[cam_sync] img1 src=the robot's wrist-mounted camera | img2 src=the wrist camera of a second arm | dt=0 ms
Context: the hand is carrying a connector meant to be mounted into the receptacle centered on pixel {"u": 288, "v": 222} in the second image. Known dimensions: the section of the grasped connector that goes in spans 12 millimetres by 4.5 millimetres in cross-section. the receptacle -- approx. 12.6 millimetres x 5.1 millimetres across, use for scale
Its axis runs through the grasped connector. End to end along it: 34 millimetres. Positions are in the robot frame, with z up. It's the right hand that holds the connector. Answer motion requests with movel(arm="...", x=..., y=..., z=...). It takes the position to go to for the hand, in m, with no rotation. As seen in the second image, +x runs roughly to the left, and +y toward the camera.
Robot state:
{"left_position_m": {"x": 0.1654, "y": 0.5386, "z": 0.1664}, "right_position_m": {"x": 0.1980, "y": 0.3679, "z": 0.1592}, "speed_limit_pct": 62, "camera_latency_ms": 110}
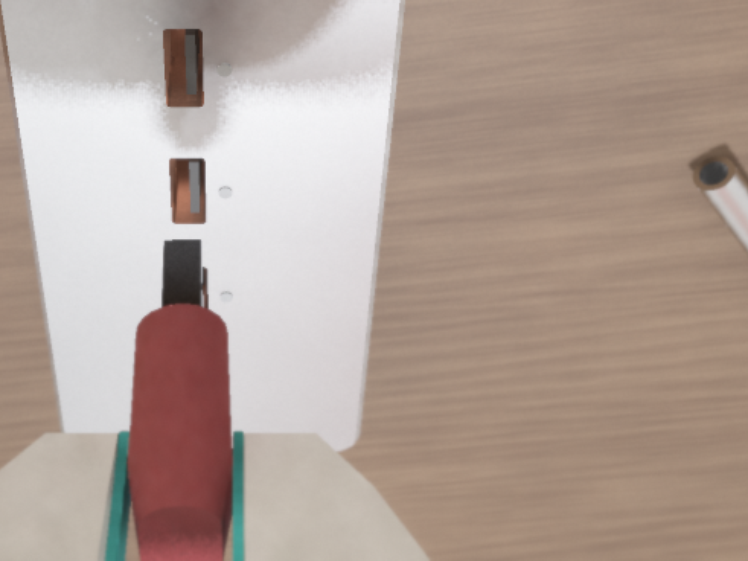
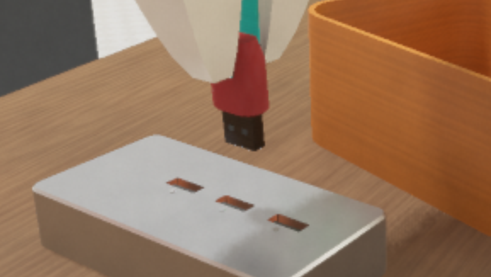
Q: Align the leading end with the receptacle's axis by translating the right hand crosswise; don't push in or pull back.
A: movel(arm="right", x=0.1859, y=0.3770, z=0.1592)

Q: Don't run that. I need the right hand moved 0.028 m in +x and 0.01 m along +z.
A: movel(arm="right", x=0.2260, y=0.3679, z=0.1692)
